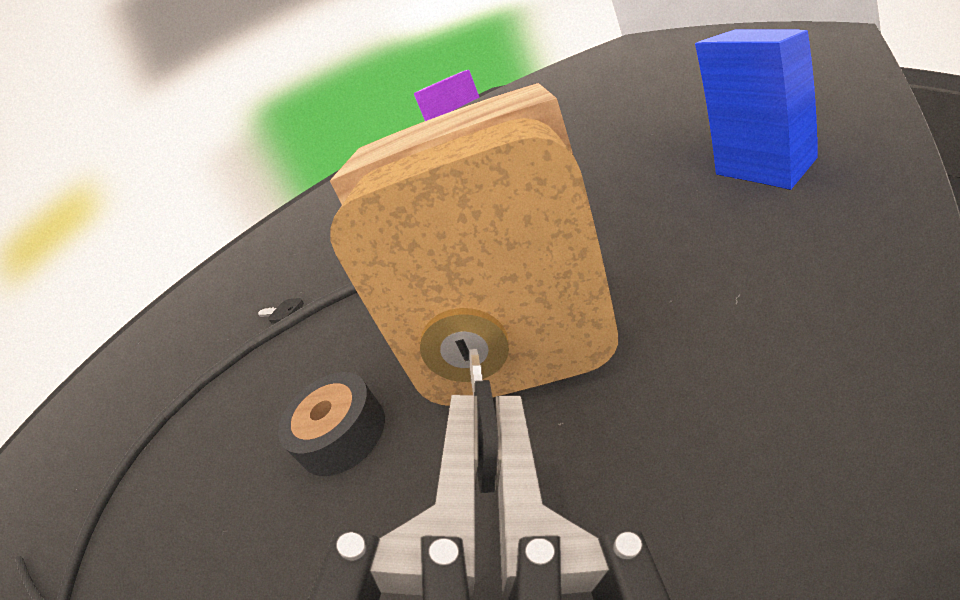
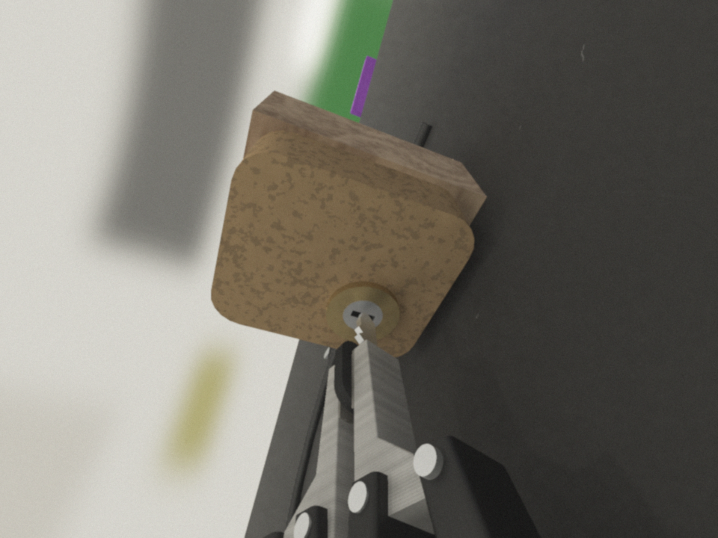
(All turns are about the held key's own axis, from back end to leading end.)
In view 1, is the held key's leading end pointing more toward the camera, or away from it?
Away
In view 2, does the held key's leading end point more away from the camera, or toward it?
Away
